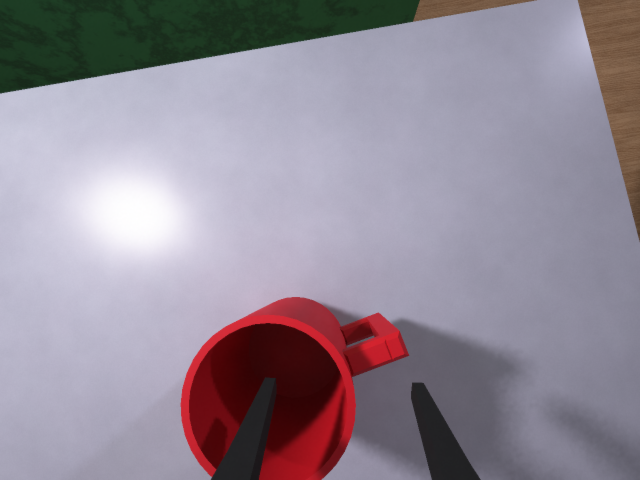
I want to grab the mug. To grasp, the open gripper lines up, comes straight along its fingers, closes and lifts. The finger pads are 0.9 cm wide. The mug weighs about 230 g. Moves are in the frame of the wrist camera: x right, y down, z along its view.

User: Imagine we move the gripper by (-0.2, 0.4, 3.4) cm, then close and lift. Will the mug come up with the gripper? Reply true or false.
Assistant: true

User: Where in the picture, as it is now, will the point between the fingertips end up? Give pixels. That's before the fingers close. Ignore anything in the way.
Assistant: (334, 365)

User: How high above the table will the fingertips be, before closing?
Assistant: 6.6 cm

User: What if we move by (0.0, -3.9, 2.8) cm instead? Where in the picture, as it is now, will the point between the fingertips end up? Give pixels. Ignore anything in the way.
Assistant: (339, 285)

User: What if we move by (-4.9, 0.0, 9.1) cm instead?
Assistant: (264, 329)

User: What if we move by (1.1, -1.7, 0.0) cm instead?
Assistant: (368, 346)
